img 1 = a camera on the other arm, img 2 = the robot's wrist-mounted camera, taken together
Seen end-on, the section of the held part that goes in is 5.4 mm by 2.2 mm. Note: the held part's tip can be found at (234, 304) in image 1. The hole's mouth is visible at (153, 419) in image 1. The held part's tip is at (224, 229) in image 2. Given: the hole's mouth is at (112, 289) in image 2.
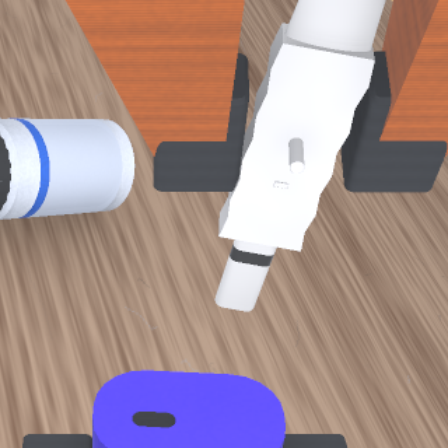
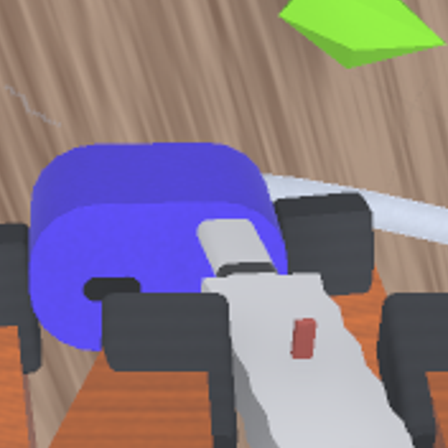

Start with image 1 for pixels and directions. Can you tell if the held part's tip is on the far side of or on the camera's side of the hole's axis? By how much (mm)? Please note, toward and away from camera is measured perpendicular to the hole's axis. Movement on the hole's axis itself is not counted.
far side, 12.6 mm
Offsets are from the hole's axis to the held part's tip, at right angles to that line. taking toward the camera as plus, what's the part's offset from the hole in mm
-12.6 mm
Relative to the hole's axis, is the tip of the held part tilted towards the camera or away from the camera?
away
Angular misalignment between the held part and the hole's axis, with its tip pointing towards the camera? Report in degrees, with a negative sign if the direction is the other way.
-3
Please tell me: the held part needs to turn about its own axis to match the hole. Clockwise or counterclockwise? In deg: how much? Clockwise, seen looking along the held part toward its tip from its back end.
counterclockwise, 3 degrees
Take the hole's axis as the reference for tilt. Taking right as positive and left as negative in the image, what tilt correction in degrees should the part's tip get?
8°
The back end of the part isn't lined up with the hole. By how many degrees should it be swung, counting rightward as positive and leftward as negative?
-8°
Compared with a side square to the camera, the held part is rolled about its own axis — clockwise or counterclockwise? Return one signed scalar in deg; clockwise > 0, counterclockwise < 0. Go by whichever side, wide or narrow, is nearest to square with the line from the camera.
-12
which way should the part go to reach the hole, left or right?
left
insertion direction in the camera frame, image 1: [0.01, 0.69, 0.72]
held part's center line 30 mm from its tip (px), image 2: (314, 412)
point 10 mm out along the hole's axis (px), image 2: (115, 336)
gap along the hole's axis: 11.2 mm
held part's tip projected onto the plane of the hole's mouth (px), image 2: (213, 181)
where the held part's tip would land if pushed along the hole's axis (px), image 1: (225, 362)
